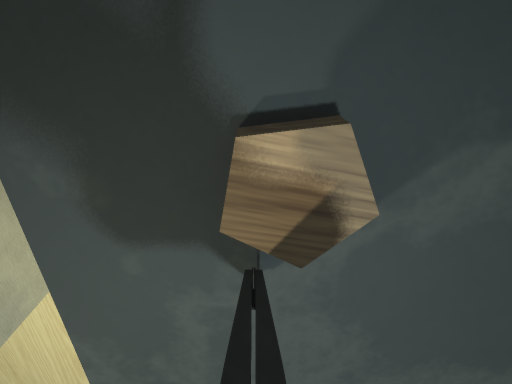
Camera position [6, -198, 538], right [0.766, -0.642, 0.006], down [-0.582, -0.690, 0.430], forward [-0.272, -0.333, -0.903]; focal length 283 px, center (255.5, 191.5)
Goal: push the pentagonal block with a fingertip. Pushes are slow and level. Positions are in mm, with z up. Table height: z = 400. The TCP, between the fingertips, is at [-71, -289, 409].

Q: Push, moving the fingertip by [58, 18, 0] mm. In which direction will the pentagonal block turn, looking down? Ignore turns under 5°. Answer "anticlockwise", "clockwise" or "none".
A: anticlockwise
